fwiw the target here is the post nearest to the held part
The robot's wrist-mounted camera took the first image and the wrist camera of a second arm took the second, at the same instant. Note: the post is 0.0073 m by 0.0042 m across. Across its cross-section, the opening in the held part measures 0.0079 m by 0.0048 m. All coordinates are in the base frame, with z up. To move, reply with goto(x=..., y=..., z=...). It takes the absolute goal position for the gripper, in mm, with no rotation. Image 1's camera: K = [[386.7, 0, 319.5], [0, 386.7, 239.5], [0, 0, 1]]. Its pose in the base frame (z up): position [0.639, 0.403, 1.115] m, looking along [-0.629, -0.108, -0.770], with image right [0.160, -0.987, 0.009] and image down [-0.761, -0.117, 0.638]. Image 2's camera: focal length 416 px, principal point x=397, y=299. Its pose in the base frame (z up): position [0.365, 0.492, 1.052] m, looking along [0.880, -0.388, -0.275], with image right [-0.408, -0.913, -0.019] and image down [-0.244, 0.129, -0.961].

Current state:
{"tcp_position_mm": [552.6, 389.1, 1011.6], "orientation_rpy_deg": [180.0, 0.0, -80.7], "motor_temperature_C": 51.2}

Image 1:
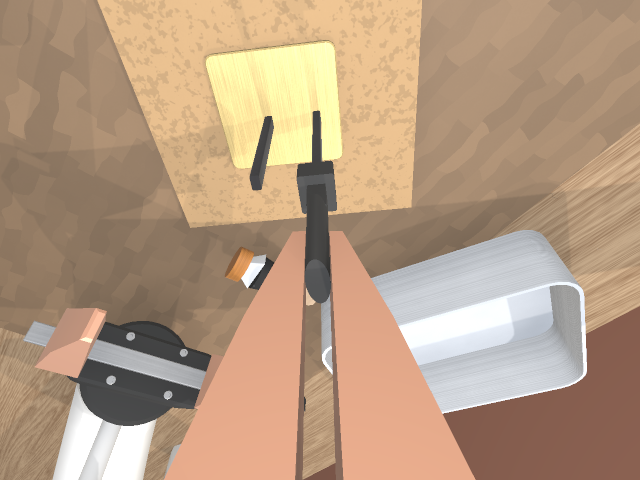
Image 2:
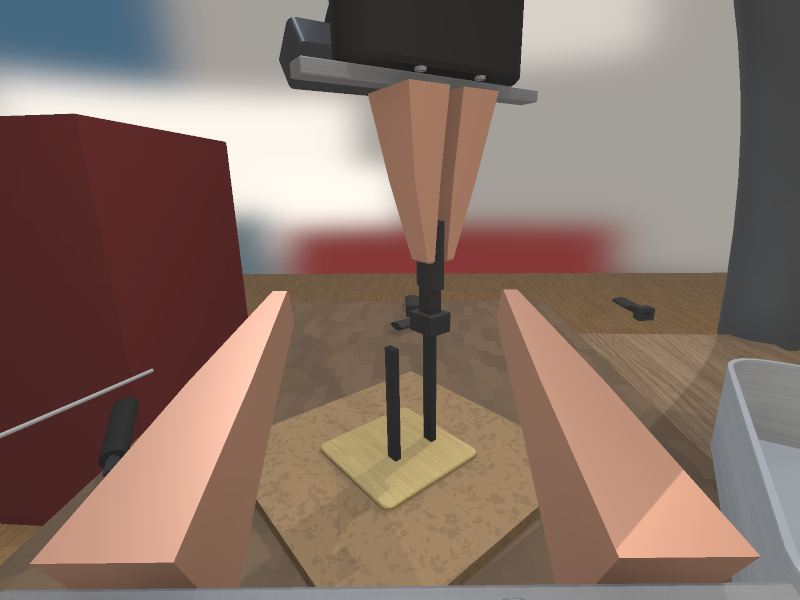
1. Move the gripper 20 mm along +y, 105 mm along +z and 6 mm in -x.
goto(x=546.6, y=409.1, z=1116.6)
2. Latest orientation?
[180.0, 0.0, -80.7]
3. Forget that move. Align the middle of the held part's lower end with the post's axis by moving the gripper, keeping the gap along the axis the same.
goto(x=552.6, y=389.1, z=1011.6)
